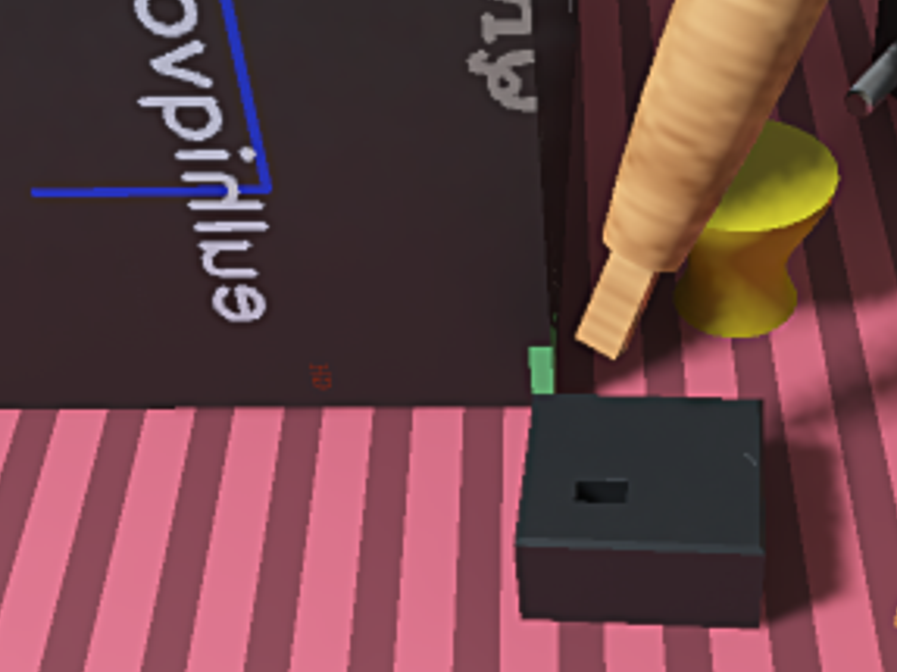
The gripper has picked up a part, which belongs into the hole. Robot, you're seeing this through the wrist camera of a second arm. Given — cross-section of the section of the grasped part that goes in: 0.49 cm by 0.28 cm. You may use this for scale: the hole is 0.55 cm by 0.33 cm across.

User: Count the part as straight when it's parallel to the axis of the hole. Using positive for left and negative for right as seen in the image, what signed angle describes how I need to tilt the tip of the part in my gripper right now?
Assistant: -22.7°
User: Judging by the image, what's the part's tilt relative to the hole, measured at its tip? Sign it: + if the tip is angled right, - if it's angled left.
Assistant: -22.7°
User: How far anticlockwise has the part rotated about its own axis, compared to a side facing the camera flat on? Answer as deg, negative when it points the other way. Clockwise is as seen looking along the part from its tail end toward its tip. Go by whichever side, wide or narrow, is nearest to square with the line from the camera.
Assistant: -14.0
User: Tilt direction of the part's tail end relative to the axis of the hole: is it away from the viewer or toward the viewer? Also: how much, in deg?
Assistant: 14.3 deg away
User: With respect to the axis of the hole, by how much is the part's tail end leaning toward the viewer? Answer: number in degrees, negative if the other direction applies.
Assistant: -14.3
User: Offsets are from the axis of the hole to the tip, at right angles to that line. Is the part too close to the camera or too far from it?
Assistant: Too far
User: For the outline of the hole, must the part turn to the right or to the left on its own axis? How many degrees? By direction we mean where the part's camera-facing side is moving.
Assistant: 23.5 deg right
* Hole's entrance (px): (601, 490)
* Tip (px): (600, 345)
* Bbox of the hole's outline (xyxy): [575, 478, 628, 502]
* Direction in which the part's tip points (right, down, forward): [-0.33, 0.79, 0.52]
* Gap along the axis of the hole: 11.3 mm
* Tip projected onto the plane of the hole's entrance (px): (602, 420)
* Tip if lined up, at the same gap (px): (599, 415)
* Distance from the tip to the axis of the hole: 10.7 mm
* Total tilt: 26.6 deg
